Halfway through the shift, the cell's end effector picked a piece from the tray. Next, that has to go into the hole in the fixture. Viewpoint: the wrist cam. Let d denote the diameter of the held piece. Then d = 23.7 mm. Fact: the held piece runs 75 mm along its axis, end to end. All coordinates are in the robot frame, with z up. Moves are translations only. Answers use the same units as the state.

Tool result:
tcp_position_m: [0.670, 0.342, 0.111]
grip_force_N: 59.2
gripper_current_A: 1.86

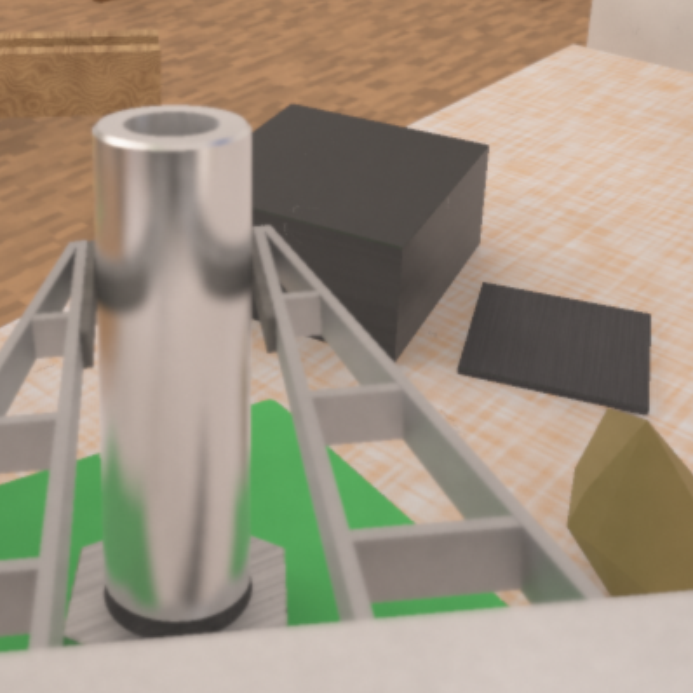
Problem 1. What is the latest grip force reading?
59.2 N
